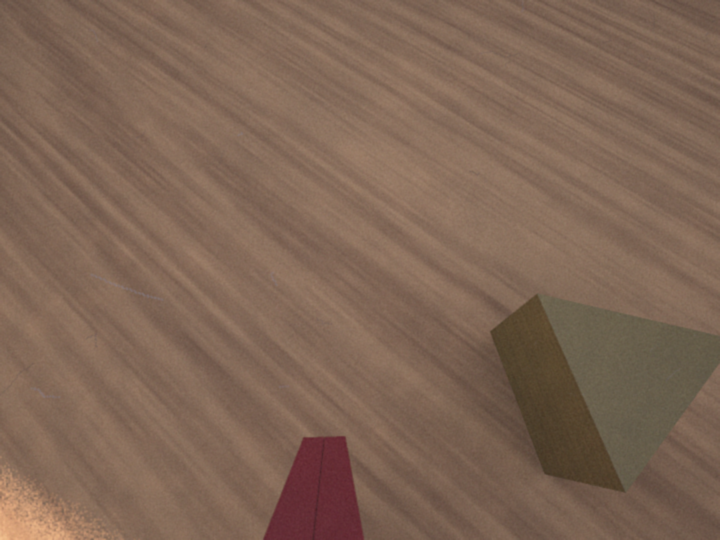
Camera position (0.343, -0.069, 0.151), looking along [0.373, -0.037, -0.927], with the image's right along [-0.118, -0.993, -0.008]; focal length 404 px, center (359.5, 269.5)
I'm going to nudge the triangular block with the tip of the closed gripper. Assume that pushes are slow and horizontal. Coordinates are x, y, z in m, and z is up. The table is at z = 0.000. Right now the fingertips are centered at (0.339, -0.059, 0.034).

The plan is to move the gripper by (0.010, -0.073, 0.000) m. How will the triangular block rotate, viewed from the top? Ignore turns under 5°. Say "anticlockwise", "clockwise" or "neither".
neither

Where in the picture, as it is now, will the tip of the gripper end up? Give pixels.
(582, 382)

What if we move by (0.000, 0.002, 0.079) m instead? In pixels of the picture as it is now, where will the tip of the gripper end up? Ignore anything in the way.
(224, 497)

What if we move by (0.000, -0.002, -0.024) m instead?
(339, 448)
